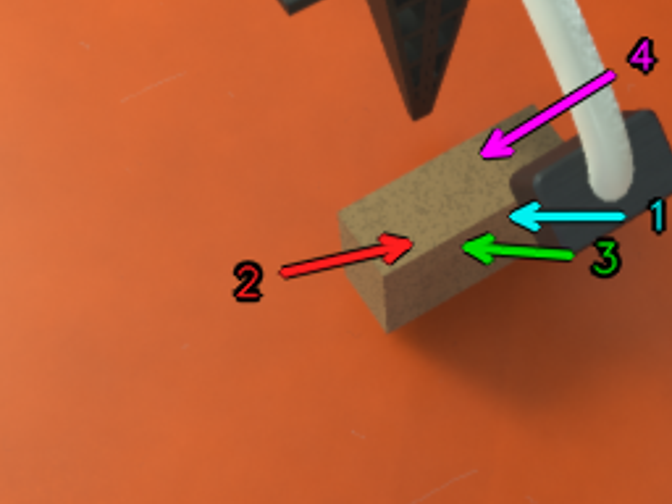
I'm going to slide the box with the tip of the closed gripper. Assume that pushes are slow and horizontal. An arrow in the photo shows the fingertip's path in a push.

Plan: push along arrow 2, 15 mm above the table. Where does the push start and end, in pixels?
From [284, 272] to [406, 244]

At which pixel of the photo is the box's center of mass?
[458, 221]

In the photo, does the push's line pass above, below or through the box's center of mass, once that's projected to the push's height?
Through it

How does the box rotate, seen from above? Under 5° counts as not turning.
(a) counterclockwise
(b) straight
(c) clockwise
b
